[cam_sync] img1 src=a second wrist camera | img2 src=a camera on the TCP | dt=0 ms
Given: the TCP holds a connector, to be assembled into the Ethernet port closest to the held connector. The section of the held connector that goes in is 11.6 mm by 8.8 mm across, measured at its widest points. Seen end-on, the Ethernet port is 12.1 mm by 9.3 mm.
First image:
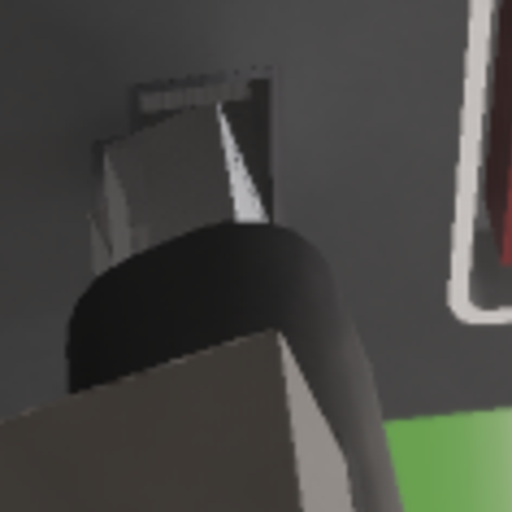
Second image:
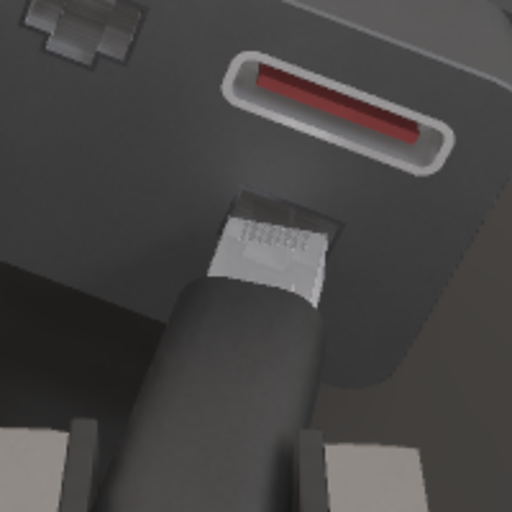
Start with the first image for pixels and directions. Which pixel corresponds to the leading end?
(197, 207)

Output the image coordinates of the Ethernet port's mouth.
(208, 177)

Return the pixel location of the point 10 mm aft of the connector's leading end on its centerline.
(211, 308)

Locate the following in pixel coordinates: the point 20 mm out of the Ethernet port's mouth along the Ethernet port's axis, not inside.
(241, 424)

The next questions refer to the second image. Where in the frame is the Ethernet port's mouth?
(280, 229)

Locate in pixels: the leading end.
(276, 247)

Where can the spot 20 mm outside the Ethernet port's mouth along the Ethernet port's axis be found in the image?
(268, 350)

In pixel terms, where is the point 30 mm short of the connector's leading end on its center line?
(218, 434)

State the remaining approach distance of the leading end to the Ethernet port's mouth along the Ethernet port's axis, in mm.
2 mm

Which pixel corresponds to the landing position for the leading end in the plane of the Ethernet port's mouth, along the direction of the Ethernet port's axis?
(277, 234)

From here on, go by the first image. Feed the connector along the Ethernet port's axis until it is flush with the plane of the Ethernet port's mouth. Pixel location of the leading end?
(193, 179)

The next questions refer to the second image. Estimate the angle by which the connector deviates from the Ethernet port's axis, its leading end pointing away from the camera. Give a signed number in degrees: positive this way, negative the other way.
2.3

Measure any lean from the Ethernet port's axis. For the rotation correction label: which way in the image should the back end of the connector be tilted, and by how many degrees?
Right, 7.0°

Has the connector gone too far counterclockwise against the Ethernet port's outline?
Yes
